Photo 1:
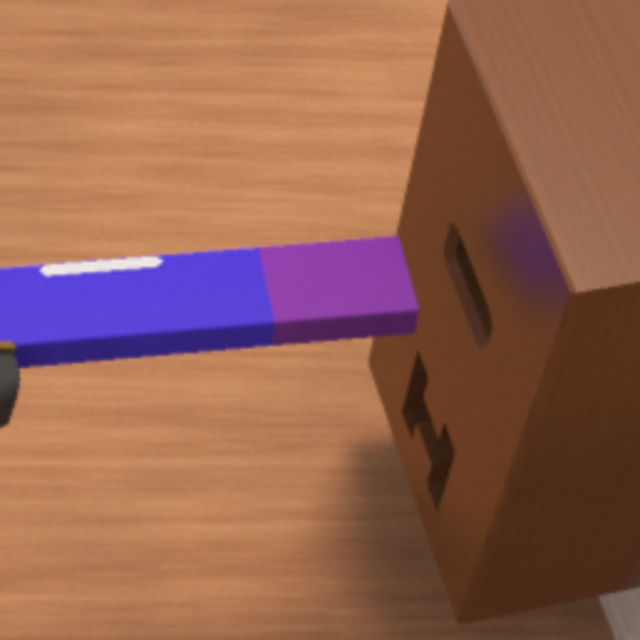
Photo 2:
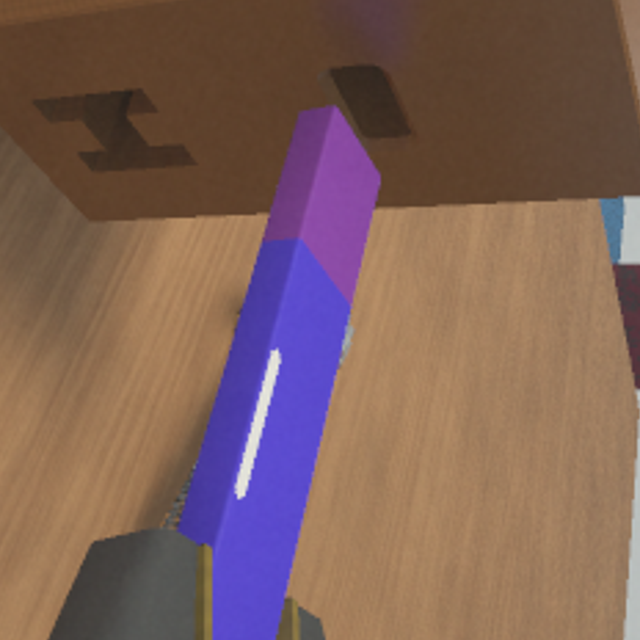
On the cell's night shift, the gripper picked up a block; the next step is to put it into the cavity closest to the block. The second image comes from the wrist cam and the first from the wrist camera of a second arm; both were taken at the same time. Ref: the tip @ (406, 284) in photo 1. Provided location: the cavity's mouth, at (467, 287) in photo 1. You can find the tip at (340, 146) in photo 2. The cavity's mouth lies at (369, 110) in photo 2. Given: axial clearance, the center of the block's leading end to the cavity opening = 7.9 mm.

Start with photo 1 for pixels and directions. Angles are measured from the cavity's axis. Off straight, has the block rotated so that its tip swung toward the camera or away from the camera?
Toward the camera
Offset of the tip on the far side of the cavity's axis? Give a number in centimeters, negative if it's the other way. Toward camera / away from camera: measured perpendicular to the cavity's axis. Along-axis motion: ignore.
0.31
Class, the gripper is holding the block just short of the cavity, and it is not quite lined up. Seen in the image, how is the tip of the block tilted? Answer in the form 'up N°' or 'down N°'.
down 5°
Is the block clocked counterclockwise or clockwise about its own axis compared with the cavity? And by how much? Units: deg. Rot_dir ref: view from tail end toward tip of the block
Counterclockwise, 7 degrees
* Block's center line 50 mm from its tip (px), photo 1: (55, 313)
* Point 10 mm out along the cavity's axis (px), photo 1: (400, 298)
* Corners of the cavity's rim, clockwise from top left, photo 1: (453, 227), (489, 319), (481, 347), (446, 256)
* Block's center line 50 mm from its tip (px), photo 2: (246, 509)
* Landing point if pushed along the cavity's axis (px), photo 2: (350, 97)
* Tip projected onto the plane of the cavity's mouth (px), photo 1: (458, 275)
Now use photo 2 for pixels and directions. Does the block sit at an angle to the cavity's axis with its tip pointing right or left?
Right
